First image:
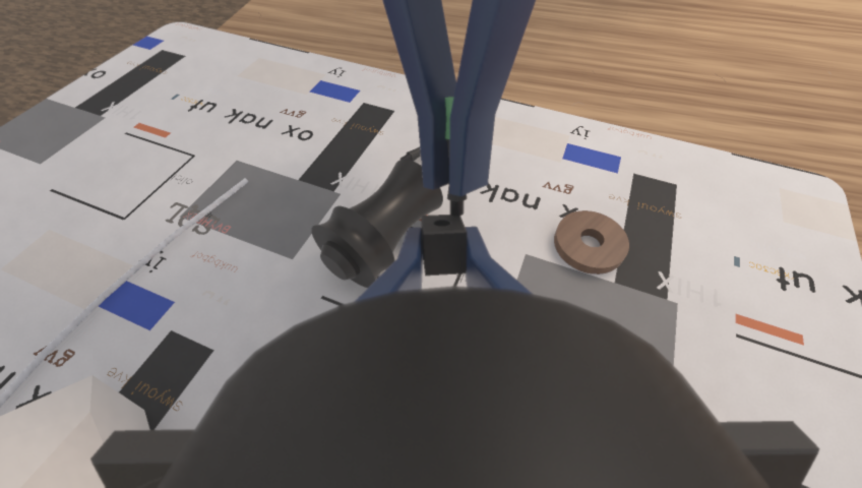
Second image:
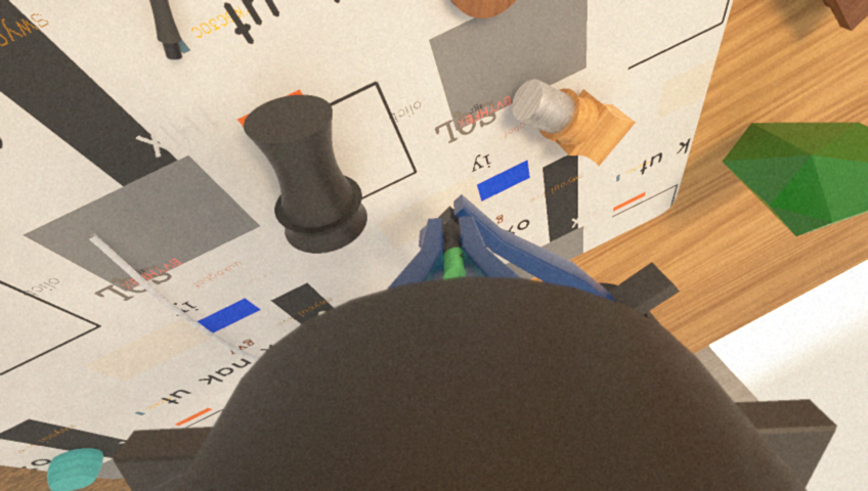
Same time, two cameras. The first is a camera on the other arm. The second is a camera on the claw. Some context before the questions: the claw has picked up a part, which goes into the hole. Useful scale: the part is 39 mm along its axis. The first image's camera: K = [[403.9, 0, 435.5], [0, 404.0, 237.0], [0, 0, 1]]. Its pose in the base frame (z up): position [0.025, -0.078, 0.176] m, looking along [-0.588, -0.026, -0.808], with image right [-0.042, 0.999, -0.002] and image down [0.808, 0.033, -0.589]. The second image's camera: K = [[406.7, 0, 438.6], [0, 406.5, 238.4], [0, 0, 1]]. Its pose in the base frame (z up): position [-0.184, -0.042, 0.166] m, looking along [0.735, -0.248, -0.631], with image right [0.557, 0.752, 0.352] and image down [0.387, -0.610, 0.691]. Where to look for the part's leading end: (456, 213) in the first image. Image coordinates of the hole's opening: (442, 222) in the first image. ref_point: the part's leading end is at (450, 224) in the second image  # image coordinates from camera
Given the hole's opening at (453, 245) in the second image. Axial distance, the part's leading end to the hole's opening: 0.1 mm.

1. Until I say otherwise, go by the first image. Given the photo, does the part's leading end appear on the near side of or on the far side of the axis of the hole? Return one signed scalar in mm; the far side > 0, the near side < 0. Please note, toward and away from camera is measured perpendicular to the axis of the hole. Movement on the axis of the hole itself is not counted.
+8

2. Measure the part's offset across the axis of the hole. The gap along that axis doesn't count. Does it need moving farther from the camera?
No.

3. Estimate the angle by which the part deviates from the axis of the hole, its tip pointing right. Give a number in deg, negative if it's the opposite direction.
0.0
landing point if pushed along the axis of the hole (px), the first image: (456, 214)
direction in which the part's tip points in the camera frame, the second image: [-0.01, -0.43, 0.90]
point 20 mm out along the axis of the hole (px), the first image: (441, 164)
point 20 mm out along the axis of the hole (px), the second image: (455, 270)
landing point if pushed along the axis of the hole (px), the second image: (450, 224)
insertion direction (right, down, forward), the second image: [-0.01, -0.43, 0.90]
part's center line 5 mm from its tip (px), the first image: (457, 200)
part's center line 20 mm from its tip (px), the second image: (452, 247)

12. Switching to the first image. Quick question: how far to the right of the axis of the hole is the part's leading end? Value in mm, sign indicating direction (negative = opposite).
+5
